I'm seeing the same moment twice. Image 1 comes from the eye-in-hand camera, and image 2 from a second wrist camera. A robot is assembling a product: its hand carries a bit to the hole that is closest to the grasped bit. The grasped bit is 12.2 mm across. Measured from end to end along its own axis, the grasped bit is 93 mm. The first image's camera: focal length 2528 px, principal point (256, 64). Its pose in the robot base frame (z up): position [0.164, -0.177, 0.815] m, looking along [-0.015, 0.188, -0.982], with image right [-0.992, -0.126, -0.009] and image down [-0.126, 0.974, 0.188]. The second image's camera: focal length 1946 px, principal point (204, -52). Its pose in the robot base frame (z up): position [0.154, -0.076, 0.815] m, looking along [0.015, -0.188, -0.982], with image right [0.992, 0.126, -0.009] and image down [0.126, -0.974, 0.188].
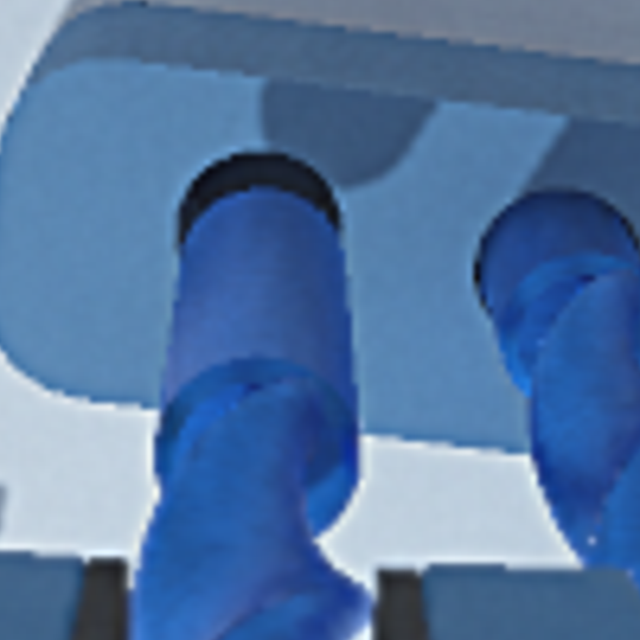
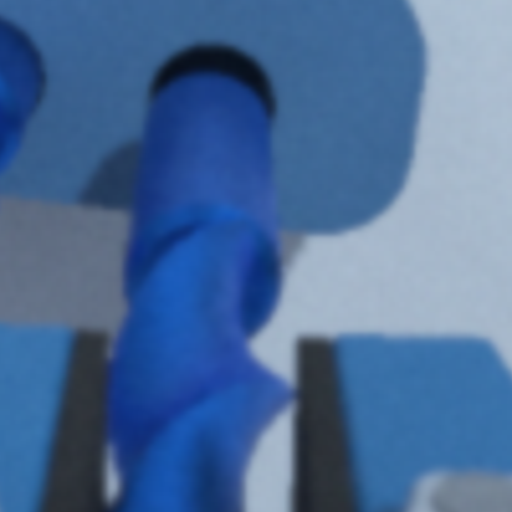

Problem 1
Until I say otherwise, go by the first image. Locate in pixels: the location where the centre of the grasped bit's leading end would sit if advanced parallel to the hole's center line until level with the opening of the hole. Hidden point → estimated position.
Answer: (264, 232)

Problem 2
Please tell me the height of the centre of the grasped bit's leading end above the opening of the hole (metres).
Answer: 0.0094 m

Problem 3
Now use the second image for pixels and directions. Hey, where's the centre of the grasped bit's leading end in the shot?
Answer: (206, 132)

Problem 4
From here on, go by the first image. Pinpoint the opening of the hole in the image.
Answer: (259, 232)

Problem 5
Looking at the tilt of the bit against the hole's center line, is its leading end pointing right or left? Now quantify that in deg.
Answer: 0 degrees

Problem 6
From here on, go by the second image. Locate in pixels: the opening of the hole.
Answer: (210, 106)

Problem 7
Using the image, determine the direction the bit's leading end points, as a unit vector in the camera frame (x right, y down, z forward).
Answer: [0.01, -0.18, 0.98]

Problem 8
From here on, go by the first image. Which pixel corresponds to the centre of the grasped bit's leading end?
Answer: (263, 265)

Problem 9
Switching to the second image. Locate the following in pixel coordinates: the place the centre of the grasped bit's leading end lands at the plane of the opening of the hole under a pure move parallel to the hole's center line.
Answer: (207, 105)

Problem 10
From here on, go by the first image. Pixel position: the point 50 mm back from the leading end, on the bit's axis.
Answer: (256, 516)

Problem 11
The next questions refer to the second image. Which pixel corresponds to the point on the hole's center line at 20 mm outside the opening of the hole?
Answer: (209, 165)

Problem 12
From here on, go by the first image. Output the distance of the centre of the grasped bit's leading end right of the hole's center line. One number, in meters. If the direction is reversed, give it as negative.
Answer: 0.0004

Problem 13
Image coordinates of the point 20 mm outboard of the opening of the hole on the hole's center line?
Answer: (256, 305)

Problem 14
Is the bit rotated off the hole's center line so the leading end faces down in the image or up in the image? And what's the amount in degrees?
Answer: 0 degrees

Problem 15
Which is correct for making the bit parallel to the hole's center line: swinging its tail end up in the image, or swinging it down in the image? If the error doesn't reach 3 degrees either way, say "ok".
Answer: ok

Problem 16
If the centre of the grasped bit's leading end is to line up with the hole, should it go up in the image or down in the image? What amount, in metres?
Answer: 0.0000 m

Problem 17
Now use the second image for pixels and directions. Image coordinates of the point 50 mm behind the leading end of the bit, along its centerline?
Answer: (201, 325)
